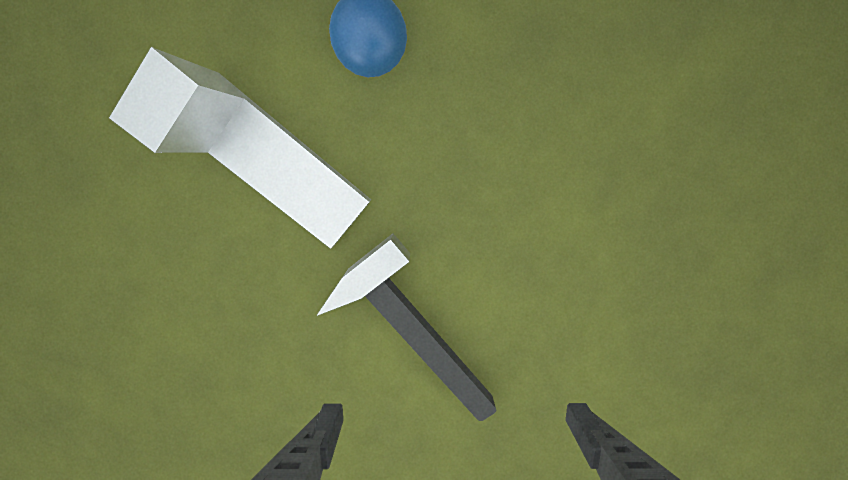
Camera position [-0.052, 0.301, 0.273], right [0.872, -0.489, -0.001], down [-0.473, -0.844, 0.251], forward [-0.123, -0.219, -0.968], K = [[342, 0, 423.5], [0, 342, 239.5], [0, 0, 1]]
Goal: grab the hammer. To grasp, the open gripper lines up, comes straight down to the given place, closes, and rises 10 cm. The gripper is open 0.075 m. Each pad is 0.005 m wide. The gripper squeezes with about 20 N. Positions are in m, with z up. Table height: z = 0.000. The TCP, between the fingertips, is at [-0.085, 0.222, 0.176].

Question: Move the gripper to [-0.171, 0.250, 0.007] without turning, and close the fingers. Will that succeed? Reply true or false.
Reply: false

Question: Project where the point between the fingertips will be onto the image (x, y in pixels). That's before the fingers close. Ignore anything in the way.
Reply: [329, 278]
